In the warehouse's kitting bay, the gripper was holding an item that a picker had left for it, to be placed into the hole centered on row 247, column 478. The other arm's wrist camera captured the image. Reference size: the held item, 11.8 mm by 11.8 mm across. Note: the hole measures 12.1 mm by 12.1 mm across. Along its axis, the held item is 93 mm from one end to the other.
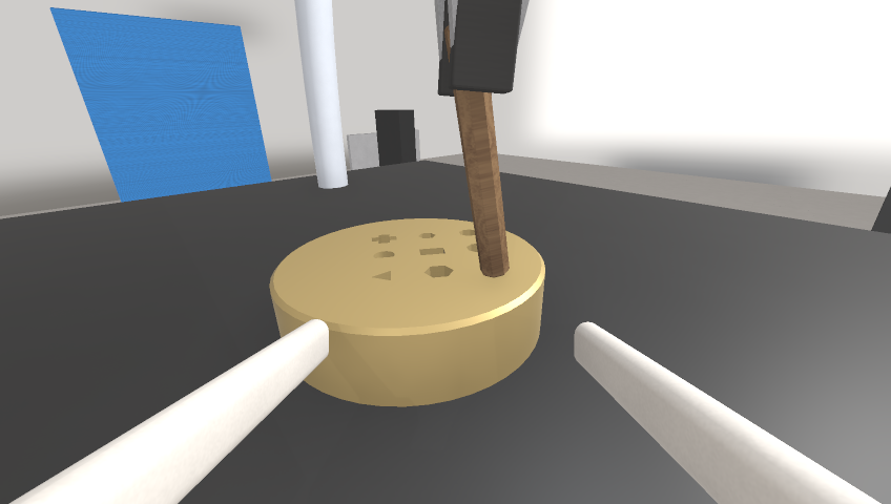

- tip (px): [495, 270]
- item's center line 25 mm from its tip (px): [488, 219]
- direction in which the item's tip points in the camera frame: [0.17, 0.86, 0.49]
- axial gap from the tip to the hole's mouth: 4 mm
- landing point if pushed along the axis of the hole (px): [494, 278]
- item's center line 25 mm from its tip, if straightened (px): [496, 215]
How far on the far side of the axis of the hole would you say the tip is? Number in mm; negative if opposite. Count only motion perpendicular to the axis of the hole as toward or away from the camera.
-37
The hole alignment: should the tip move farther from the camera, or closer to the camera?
farther
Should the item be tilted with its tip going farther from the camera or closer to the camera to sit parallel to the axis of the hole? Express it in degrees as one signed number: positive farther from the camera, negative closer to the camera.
-8
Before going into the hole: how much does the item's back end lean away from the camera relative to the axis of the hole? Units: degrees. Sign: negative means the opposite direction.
-8
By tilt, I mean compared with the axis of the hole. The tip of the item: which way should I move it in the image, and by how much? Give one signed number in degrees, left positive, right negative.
8°
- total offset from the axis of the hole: 38 mm
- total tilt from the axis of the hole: 11°
